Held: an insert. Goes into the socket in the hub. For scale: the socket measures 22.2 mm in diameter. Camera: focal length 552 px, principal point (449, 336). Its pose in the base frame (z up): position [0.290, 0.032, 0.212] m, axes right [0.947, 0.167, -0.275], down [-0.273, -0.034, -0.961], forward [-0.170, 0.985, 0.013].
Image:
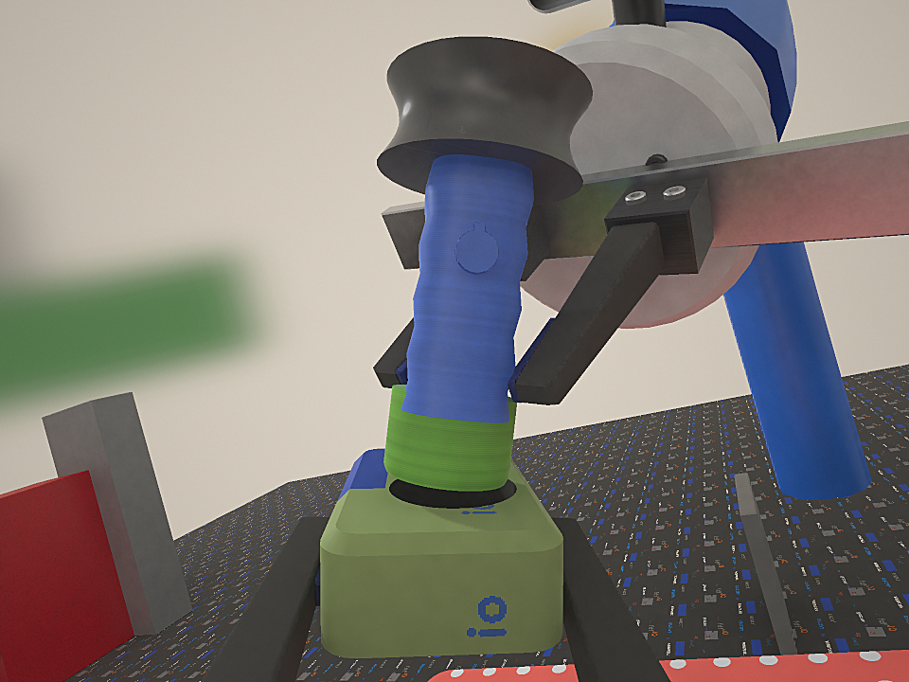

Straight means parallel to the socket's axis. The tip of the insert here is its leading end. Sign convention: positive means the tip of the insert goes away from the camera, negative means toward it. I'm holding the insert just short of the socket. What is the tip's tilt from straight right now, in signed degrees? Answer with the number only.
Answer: -3
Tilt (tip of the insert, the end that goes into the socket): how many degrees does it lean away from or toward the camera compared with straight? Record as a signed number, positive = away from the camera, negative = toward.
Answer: -3°
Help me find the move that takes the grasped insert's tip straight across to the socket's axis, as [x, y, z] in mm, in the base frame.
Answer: [0.9, 1.9, -0.3]
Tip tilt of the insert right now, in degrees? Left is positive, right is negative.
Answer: +6°
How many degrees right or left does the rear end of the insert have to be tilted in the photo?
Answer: 6° left.
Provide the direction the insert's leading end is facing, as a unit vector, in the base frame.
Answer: [-0.37, -0.07, -0.92]
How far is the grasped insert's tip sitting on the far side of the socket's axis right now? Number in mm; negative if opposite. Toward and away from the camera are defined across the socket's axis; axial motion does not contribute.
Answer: -1.7
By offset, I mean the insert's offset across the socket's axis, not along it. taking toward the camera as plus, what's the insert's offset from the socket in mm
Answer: +1.7 mm
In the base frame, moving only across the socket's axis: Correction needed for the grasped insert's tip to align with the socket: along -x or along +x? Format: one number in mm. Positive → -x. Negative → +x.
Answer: -0.9
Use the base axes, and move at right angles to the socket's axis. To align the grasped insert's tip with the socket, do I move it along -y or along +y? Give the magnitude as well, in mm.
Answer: 1.9 mm +y
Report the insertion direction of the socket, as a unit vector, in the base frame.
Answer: [-0.28, 0.00, -0.96]
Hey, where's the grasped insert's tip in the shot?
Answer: (445, 474)
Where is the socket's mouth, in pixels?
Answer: (452, 486)
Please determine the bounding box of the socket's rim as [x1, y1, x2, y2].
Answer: [389, 469, 516, 508]
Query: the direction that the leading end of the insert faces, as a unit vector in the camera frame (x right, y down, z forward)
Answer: [-0.11, 0.99, -0.02]
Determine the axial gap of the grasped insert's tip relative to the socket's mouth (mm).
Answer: 2.7
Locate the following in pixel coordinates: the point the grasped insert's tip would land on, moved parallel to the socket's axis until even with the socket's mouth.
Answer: (445, 489)
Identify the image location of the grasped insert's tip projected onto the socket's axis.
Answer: (452, 471)
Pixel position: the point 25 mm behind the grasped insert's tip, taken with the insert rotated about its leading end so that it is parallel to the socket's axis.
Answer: (445, 327)
